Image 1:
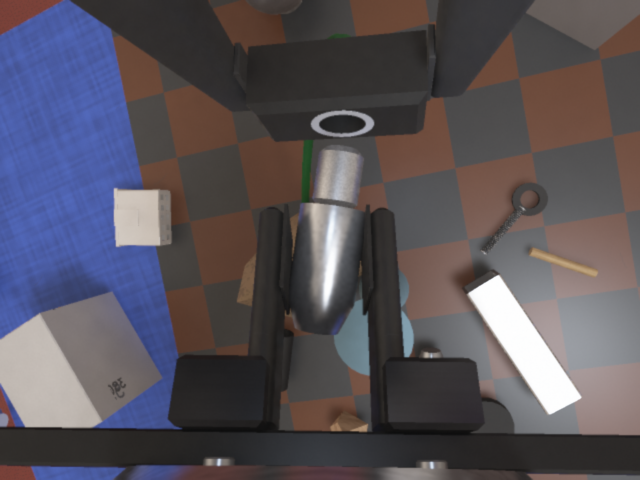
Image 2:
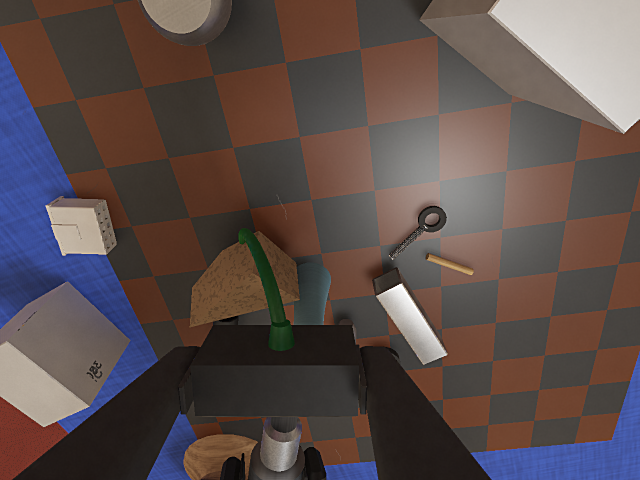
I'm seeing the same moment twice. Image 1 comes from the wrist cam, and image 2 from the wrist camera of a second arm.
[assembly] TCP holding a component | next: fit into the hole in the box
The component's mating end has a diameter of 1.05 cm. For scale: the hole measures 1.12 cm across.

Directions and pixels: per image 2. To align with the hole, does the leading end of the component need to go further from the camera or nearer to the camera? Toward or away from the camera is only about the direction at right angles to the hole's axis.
Further
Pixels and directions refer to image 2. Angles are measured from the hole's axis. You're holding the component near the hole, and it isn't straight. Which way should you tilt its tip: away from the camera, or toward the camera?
away
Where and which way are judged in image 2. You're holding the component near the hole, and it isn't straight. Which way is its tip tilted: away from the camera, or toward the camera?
toward
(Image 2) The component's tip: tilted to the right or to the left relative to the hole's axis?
Right
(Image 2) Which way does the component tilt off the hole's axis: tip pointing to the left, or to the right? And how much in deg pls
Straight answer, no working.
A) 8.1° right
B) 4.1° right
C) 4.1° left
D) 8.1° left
A
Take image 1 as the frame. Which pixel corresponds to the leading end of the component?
(342, 149)
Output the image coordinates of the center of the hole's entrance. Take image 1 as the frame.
(342, 124)
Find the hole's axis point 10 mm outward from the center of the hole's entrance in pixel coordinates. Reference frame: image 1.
(342, 164)
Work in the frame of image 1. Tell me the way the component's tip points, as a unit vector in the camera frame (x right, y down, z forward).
[0.14, -0.99, 0.02]
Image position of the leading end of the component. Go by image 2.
(283, 421)
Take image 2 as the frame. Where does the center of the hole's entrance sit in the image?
(283, 396)
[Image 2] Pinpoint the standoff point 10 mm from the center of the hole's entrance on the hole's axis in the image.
(283, 427)
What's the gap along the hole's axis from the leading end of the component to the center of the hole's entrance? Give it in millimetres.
6.8 mm
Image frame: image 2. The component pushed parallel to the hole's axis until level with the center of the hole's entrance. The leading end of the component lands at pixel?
(283, 400)
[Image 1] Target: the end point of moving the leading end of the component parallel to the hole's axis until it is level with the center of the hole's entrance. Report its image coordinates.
(342, 121)
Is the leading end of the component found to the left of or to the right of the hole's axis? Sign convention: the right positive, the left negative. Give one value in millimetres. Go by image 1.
0.0
